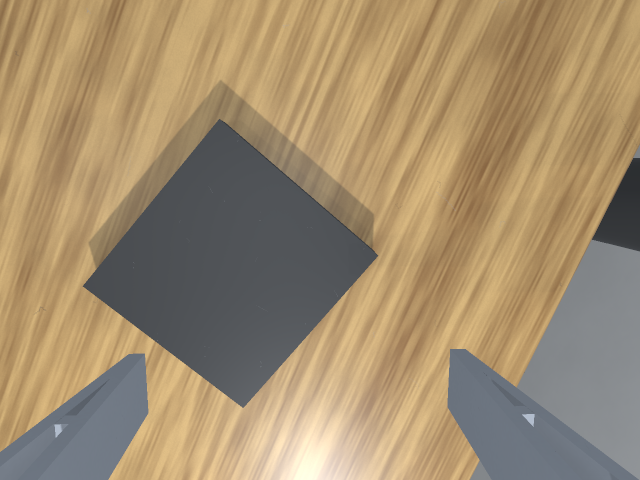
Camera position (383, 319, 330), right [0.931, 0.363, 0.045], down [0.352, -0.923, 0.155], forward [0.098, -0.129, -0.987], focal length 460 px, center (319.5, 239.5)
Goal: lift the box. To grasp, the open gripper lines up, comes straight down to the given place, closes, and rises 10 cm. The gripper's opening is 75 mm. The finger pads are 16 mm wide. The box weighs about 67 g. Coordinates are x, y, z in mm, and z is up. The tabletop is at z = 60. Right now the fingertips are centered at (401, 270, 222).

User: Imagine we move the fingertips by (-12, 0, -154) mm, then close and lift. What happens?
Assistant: A finger hits the box on the way in.
